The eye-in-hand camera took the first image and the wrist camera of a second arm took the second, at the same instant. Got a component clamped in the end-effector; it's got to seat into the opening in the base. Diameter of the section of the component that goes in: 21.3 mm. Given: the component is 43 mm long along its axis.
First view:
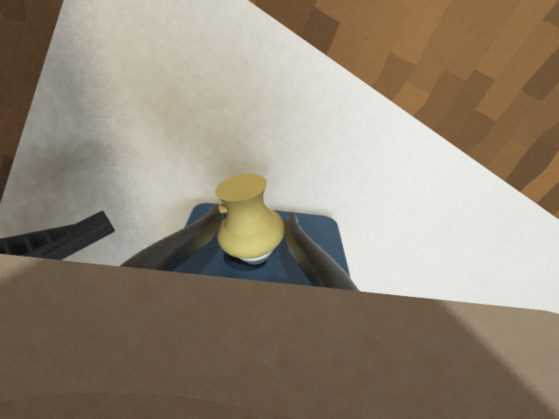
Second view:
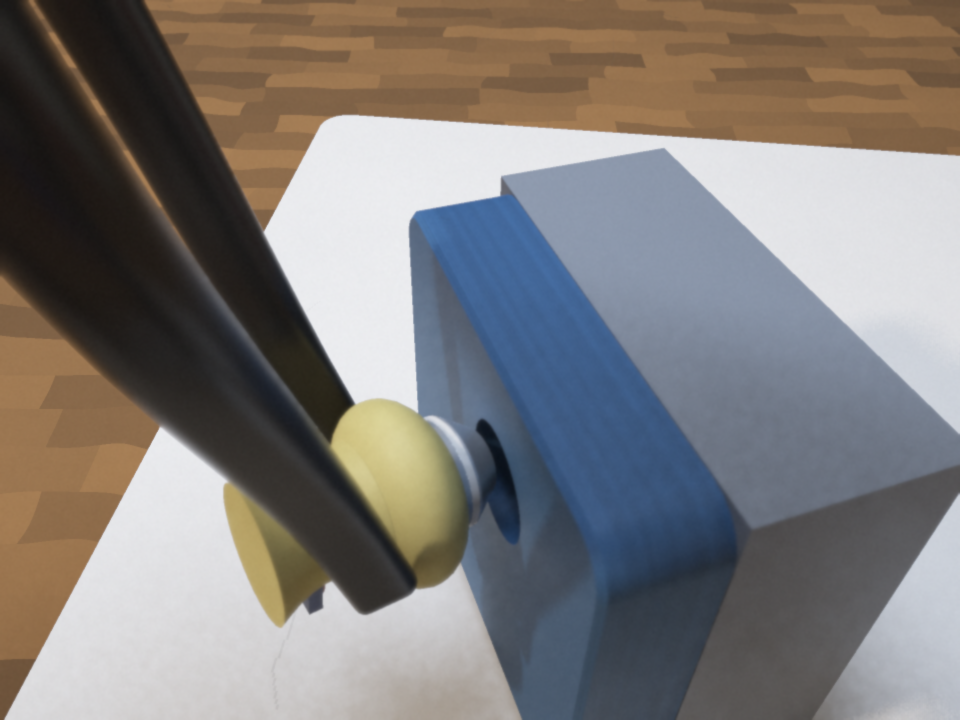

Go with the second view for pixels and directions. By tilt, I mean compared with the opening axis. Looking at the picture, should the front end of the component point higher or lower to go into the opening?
lower
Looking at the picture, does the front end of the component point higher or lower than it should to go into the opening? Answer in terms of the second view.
higher
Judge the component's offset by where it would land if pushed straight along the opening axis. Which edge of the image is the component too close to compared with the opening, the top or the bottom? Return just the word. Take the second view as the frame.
top
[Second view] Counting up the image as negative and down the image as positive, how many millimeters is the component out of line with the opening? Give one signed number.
-4.8 mm
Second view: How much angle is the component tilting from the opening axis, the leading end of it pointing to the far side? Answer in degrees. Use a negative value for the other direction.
13
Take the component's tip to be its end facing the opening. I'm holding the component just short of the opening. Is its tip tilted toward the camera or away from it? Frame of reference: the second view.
Away from the camera.
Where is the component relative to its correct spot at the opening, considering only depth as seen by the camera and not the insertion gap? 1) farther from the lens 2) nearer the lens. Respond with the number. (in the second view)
1
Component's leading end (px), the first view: (256, 256)
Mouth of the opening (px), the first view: (245, 257)
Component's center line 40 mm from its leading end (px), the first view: (242, 192)
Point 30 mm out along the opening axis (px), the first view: (249, 208)
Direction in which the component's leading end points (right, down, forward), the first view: [0.14, 0.82, 0.55]
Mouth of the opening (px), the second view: (496, 481)
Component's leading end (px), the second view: (476, 459)
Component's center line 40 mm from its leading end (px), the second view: (272, 546)
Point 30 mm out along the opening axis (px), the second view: (333, 525)
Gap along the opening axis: 1.9 mm
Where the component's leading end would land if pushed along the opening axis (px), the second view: (485, 456)
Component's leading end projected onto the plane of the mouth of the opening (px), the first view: (256, 258)
